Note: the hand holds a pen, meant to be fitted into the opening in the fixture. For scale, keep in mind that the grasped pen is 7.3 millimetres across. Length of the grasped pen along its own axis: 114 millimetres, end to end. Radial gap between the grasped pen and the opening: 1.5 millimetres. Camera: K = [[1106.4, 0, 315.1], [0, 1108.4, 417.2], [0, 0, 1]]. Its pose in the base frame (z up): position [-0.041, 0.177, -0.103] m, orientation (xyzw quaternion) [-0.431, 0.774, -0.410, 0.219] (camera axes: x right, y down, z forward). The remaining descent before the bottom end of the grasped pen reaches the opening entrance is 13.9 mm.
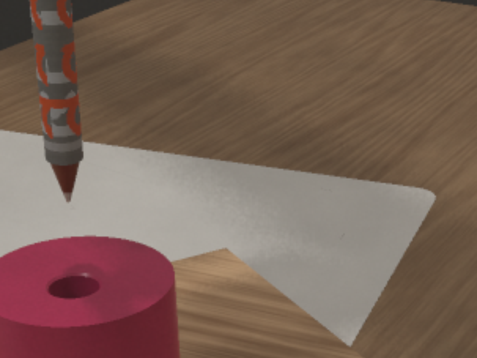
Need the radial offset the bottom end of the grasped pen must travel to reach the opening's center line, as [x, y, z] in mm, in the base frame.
[-8.8, 4.0, 0.0]
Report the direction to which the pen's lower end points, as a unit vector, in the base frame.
[0.05, 0.01, -1.00]
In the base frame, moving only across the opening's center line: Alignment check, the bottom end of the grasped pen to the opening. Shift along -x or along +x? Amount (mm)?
9 mm -x
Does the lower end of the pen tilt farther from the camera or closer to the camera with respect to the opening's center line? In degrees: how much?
2.7° farther
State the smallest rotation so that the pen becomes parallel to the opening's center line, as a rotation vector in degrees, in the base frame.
[-1, 3, 0]
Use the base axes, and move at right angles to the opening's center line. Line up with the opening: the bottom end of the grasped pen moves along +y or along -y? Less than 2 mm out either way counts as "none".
+y
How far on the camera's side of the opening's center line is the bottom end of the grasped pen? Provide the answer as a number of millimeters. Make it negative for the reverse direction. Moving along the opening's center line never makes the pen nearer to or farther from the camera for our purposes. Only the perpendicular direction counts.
-10
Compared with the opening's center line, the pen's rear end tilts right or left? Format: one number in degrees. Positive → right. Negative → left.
+1.5
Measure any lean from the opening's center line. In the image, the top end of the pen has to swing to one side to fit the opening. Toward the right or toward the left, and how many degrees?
Toward the left, 1.5°
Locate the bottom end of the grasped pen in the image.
[68, 201]
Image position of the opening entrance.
[73, 285]
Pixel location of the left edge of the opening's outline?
[47, 287]
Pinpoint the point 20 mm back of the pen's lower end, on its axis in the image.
[59, 105]
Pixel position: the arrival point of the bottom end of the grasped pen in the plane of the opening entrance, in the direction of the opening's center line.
[75, 263]
